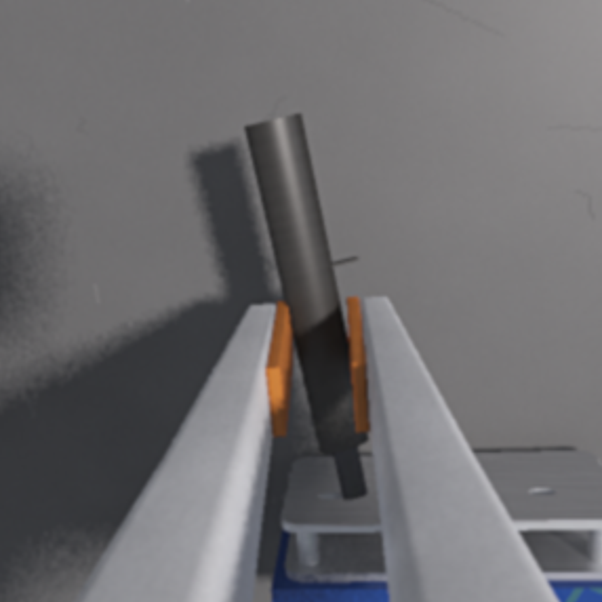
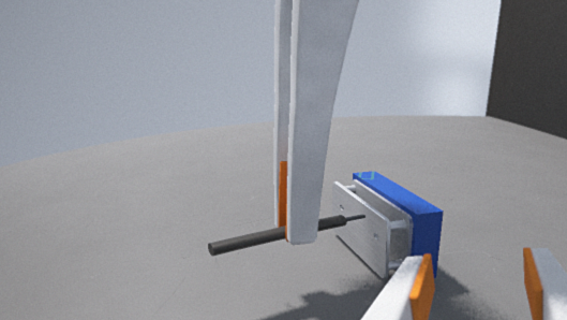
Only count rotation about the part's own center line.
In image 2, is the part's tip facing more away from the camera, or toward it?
away
